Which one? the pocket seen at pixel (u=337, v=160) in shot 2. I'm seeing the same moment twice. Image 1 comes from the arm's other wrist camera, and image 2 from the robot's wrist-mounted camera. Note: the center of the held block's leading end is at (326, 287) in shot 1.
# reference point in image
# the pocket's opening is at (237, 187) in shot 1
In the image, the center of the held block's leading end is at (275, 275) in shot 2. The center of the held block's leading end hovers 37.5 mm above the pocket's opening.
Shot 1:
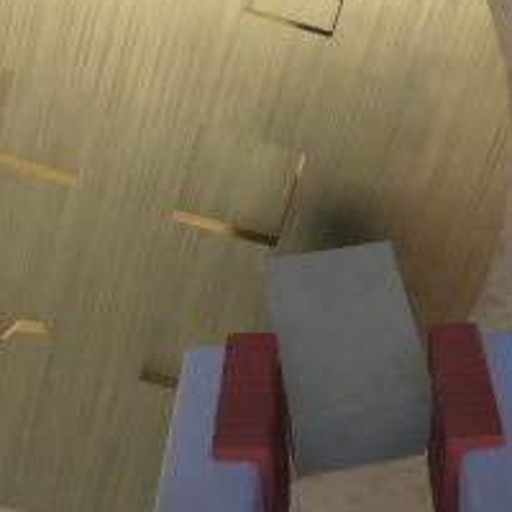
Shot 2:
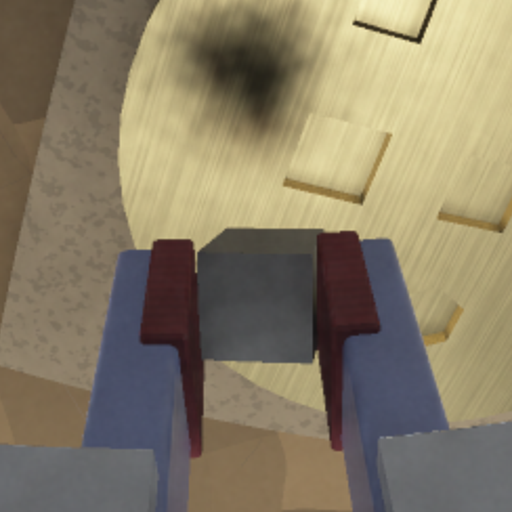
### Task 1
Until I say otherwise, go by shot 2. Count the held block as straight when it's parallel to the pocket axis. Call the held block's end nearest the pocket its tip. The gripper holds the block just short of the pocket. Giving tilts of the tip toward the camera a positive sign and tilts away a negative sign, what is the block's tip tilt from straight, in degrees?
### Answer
-26°

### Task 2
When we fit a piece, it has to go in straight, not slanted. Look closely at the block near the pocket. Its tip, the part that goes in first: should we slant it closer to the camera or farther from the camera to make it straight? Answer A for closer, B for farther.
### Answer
A

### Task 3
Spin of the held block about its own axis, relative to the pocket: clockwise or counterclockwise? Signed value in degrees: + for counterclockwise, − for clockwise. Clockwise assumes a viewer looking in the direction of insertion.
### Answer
20

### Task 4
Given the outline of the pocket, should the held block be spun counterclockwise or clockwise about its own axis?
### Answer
Clockwise

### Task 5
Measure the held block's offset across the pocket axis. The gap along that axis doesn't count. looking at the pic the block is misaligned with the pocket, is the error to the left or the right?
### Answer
to the left

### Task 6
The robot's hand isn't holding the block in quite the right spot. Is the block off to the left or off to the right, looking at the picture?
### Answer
It's off to the left.

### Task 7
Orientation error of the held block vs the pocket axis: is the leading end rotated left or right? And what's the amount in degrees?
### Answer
6° right

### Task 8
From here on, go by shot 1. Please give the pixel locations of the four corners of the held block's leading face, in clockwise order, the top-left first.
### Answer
(260, 259), (389, 240), (385, 310), (267, 329)

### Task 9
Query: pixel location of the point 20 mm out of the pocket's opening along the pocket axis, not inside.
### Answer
(228, 241)

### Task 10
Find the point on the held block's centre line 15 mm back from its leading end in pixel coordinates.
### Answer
(348, 379)

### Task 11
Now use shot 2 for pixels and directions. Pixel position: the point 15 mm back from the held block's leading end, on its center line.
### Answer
(263, 295)

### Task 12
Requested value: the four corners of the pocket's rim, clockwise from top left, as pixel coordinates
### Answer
(310, 112), (392, 133), (362, 205), (282, 185)

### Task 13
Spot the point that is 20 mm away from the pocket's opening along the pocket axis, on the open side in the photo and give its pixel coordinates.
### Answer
(348, 210)

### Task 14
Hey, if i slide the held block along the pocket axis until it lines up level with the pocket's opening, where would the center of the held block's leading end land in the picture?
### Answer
(268, 170)

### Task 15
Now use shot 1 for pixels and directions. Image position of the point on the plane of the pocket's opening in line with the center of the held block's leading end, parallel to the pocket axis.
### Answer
(324, 176)
